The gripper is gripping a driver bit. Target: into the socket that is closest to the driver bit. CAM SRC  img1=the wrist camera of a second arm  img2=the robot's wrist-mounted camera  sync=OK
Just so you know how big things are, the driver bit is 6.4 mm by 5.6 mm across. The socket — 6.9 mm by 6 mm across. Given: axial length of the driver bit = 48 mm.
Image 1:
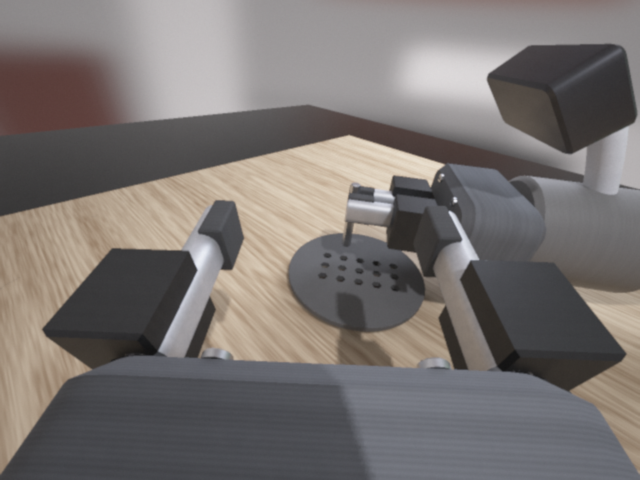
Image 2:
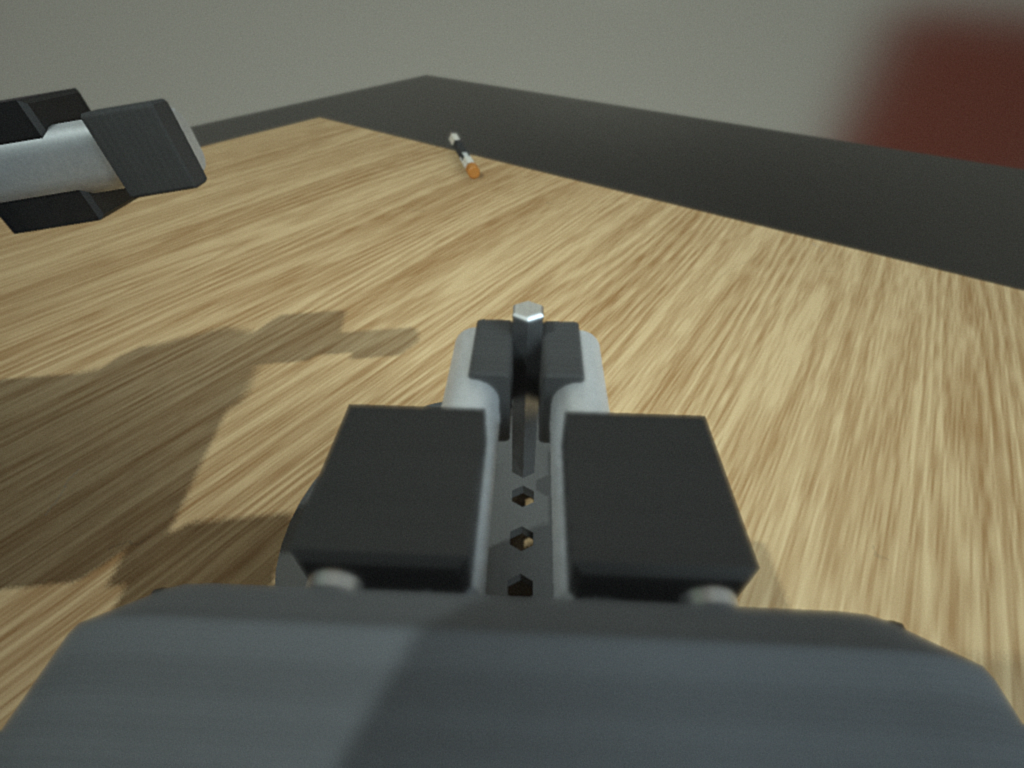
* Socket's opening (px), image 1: (343, 258)
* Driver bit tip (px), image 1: (345, 244)
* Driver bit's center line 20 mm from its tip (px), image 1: (349, 221)
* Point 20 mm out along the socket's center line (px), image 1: (347, 236)
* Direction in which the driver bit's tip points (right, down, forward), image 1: [-0.08, 0.81, 0.58]
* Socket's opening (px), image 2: (522, 496)
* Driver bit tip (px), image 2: (523, 468)
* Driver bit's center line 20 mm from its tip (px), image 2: (524, 413)
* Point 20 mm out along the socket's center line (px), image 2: (524, 448)
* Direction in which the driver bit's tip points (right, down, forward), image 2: [0.00, 0.73, 0.68]
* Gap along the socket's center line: 12 mm
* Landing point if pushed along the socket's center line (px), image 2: (522, 496)
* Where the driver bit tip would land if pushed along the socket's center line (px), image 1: (343, 258)
